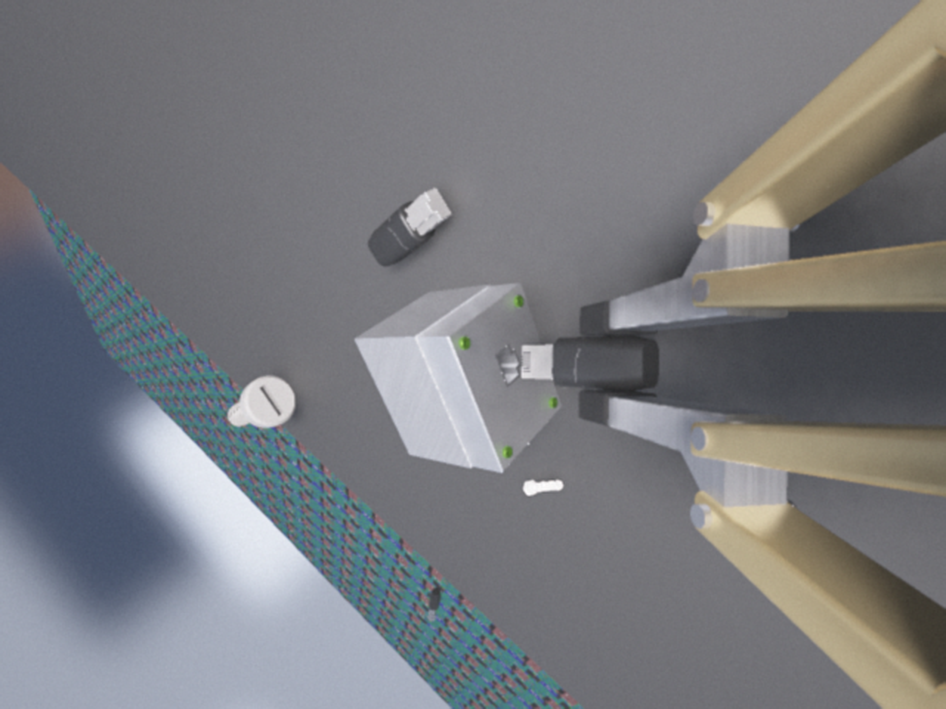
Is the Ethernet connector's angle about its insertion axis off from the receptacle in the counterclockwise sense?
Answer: No.
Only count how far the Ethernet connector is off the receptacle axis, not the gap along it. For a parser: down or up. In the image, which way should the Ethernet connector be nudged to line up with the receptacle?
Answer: down
